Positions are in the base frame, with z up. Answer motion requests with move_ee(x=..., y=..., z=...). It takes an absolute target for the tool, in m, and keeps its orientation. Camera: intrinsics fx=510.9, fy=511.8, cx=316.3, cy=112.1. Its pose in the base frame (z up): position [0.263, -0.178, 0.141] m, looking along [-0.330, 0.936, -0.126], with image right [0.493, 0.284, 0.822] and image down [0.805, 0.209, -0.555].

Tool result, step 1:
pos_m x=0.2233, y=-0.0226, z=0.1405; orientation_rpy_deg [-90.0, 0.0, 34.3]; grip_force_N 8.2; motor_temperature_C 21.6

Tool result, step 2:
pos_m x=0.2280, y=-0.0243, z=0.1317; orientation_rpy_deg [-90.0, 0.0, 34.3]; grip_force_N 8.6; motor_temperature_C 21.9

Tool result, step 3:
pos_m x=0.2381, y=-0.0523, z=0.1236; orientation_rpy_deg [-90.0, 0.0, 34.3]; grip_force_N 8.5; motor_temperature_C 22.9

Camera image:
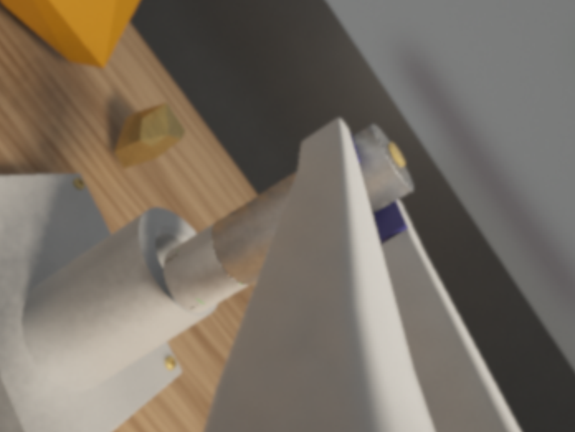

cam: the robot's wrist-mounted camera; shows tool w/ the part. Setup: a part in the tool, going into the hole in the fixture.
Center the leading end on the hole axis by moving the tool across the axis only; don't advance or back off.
move_ee(x=0.2290, y=-0.0387, z=0.1236)
